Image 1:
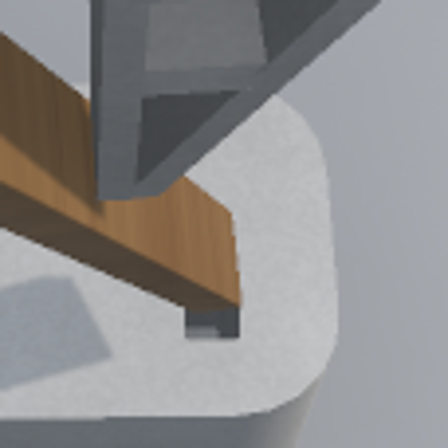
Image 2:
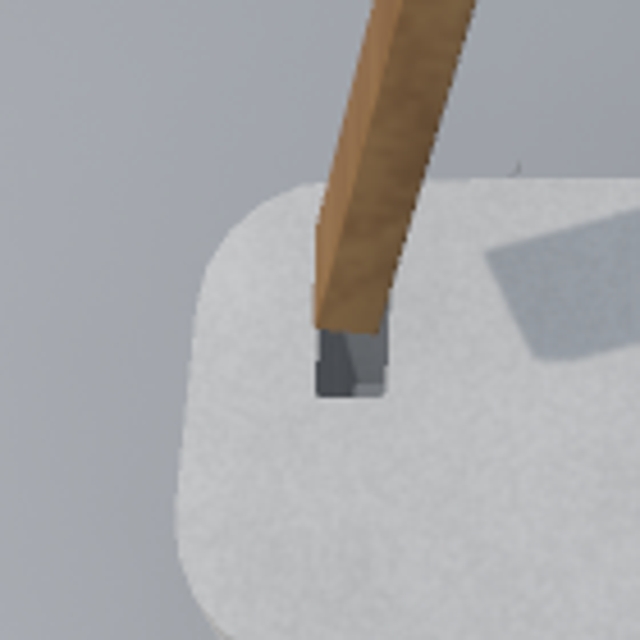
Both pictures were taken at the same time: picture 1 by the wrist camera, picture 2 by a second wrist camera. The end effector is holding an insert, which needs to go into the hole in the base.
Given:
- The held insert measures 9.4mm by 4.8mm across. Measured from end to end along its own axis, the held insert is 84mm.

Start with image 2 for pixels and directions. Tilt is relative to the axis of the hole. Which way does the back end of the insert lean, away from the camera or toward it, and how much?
Away from the camera, 10 degrees.
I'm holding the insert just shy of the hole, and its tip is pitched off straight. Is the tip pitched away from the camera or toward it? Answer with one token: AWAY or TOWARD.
TOWARD
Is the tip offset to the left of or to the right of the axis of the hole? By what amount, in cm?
right, 0.06 cm
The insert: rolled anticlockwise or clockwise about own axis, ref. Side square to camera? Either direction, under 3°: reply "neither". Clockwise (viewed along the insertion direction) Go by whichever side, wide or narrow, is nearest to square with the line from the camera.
anticlockwise
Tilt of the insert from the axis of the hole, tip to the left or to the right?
left
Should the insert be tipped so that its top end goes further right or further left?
left
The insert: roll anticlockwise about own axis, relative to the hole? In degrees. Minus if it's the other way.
2
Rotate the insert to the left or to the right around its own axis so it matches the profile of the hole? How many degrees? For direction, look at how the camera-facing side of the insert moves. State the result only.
left, 2°
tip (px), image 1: (212, 262)
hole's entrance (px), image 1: (210, 293)
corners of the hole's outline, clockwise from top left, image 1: (180, 247), (235, 246), (241, 339), (185, 340)
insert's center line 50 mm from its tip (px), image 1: (77, 181)
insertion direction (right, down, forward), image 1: [0.09, 0.39, 0.92]
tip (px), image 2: (346, 279)
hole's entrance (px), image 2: (353, 333)
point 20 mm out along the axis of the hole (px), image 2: (322, 221)
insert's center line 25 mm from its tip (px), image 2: (410, 43)
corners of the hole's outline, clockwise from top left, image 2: (322, 272), (391, 271), (386, 397), (314, 397)
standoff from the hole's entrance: 0.91 cm
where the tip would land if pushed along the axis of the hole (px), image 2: (359, 328)
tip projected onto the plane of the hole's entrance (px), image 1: (206, 297)
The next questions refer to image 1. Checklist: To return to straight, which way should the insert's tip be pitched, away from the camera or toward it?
The tip should be pitched 19° toward the camera.
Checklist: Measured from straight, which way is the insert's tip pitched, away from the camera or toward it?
The tip is pitched 19° away from the camera.
